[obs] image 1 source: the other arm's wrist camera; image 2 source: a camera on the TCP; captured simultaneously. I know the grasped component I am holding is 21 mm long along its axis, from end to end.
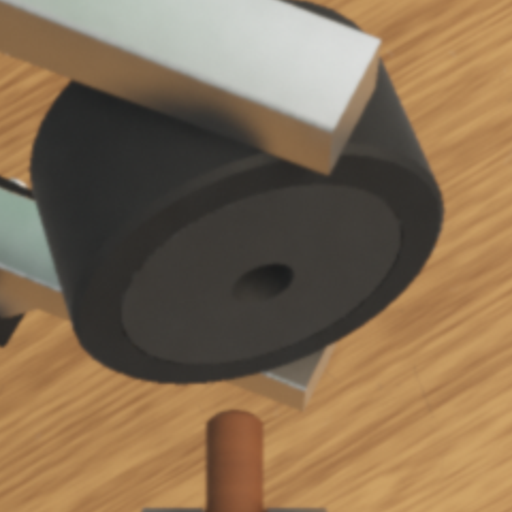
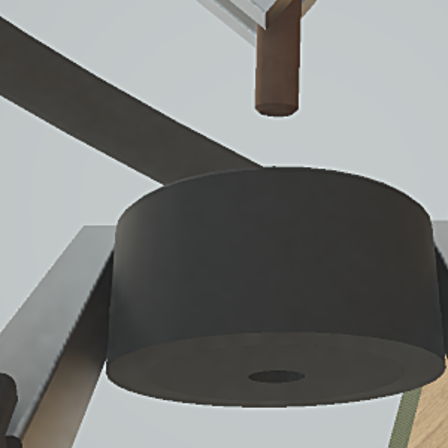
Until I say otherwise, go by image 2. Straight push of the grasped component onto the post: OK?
No. Tilt the grasped component's tail end 2 degrees left and 17 degrees away from the camera, pivoting on its leading end. Move the grasped component 3.3 mm towards the camera. Then push it straight on.
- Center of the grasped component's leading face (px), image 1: (262, 284)
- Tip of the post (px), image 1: (234, 418)
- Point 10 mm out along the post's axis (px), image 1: (234, 339)
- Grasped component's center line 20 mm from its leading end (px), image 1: (214, 152)
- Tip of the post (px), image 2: (276, 113)
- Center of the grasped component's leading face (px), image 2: (274, 233)
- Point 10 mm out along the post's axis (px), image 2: (274, 180)
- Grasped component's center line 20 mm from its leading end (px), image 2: (276, 367)
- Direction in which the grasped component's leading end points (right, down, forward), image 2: [-0.02, -0.91, 0.40]
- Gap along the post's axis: 17.5 mm
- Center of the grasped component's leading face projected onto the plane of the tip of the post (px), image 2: (278, 118)
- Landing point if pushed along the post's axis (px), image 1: (263, 419)
